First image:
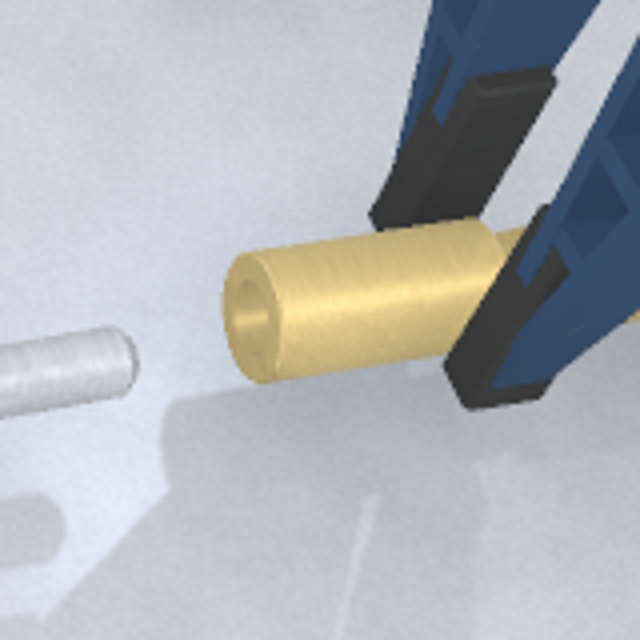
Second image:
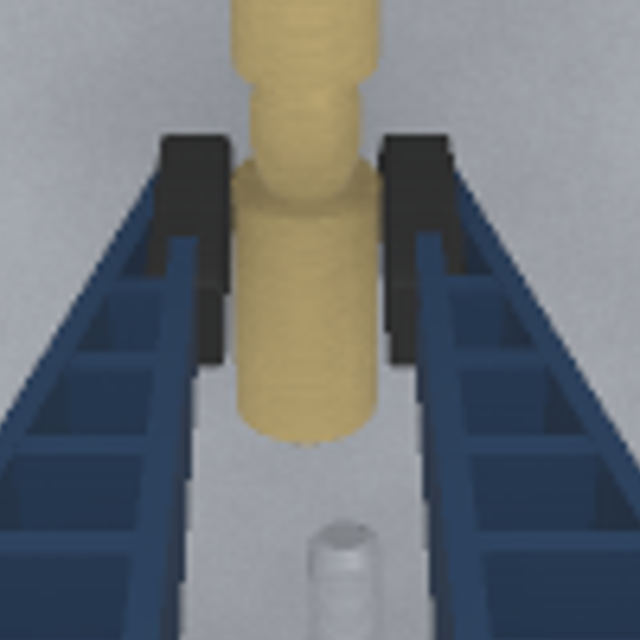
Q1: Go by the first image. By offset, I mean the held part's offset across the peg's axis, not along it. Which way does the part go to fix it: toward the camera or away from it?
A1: Toward the camera, 3.4 mm.

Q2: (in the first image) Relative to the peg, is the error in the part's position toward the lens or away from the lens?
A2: Away from the lens

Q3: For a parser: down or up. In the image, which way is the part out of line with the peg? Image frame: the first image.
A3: up

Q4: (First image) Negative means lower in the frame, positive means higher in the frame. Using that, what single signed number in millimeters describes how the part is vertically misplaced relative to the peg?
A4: +1.8 mm

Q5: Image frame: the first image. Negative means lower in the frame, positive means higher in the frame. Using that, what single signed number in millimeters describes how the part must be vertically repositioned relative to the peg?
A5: -1.8 mm
